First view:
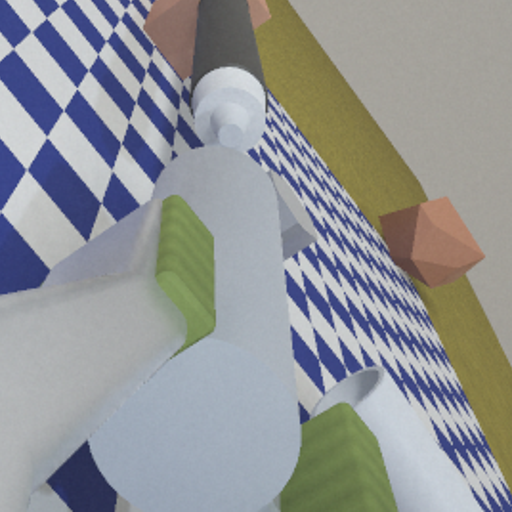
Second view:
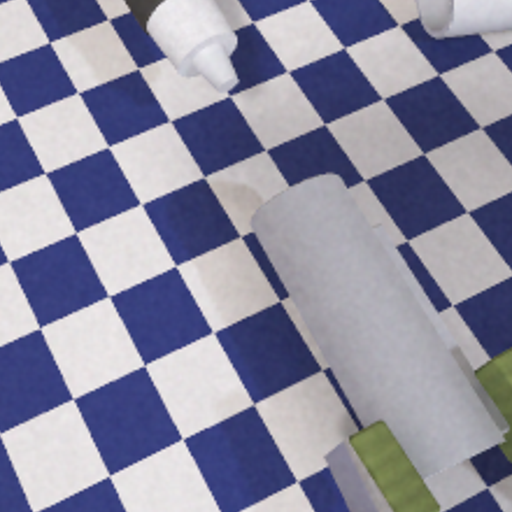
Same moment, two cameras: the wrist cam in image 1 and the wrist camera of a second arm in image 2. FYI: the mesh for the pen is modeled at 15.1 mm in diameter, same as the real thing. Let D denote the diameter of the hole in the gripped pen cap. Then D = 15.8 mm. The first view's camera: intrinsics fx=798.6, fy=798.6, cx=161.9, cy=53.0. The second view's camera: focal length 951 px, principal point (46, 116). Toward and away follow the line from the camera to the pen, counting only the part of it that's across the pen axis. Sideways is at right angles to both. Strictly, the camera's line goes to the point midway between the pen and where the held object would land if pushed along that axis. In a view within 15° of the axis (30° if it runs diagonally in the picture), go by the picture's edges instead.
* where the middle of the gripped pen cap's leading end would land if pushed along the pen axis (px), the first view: (214, 144)
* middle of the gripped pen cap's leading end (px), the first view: (214, 205)

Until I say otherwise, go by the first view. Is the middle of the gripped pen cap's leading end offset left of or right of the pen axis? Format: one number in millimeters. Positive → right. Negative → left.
-3.0
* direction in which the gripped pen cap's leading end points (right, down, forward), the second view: [-0.38, -0.80, 0.46]
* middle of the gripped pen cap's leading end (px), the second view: (294, 200)
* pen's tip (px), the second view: (228, 85)

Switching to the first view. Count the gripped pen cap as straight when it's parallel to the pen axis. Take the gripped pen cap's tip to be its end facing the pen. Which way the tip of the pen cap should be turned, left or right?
It should be turned to the left.
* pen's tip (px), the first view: (230, 135)
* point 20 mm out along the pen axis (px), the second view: (283, 167)

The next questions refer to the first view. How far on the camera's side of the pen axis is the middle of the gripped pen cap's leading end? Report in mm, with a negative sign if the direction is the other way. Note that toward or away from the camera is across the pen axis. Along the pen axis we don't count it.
-1.7

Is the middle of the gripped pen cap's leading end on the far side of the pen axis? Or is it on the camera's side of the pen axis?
far side

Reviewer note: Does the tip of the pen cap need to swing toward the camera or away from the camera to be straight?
The tip needs to swing 2° toward the camera.

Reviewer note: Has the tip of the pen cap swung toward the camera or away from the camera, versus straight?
The tip has swung 2° away from the camera.
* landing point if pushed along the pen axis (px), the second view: (224, 95)
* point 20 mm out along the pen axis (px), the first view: (233, 179)
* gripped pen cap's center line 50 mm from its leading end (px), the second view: (447, 458)
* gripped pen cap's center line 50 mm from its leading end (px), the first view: (193, 423)
